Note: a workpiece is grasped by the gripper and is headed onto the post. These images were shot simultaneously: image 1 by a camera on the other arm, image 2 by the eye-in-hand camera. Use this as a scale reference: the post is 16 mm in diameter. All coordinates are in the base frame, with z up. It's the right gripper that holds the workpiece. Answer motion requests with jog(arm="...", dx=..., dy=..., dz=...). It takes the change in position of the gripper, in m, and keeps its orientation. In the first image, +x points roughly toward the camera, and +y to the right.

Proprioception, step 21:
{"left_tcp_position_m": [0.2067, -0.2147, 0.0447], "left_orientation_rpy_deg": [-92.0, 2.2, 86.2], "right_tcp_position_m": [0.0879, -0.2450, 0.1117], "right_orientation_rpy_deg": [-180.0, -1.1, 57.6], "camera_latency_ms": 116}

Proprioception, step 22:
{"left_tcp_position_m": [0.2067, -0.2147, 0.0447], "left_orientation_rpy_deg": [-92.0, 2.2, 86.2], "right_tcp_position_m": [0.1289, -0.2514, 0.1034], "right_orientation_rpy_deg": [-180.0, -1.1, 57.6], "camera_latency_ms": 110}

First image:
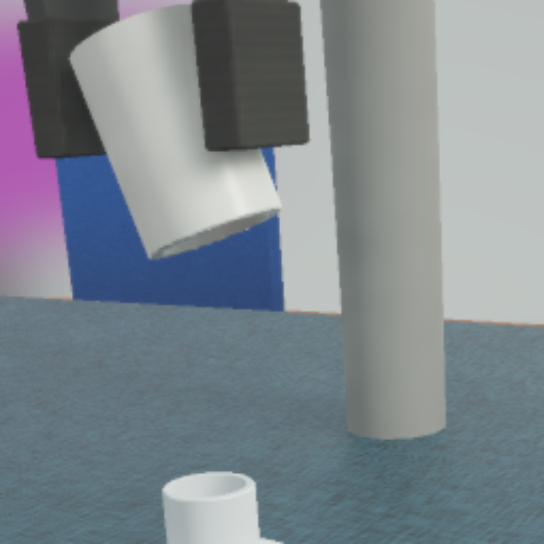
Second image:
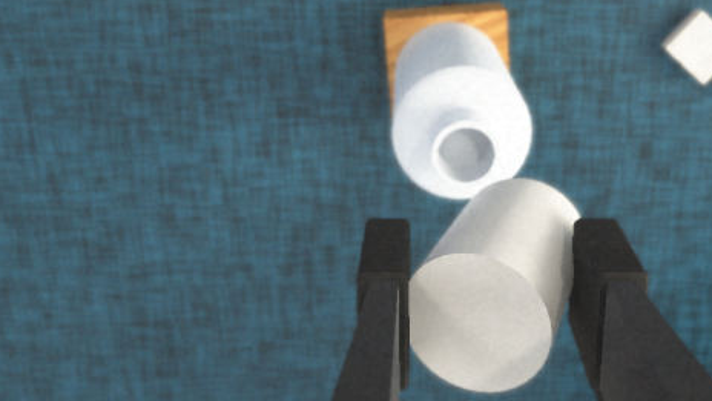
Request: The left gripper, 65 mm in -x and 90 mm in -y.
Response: jog(arm="left", dx=-0.0650, dy=-0.0900, dz=0.0000)
